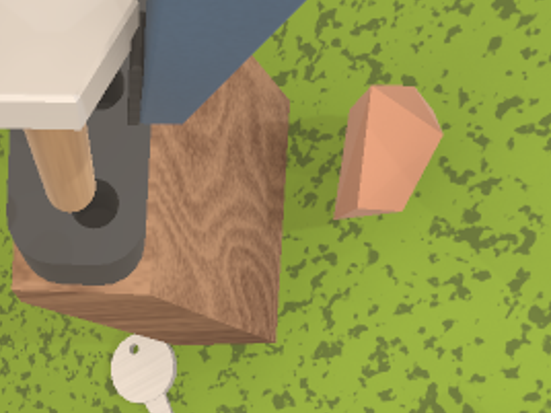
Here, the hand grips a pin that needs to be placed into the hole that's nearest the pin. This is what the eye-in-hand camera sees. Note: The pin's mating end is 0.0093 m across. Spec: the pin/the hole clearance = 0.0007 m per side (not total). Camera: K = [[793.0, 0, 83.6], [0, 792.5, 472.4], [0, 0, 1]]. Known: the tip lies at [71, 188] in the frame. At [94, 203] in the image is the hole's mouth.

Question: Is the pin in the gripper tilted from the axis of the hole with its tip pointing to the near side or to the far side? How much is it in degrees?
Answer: 0°
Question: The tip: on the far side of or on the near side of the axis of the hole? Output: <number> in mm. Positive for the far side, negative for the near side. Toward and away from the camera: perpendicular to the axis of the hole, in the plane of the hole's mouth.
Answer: -3.2
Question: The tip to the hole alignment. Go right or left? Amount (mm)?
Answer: right, 4.0 mm
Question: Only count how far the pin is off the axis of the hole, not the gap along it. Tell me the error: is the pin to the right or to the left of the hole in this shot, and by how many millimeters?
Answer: To the left, 4.0 millimeters
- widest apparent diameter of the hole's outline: 50 px
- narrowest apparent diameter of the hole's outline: 48 px
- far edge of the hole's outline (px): [89, 179]
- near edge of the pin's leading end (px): [75, 207]
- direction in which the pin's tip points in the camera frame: [0.06, -0.04, 1.00]
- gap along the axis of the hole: 22.9 mm
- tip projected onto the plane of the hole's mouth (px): [79, 222]
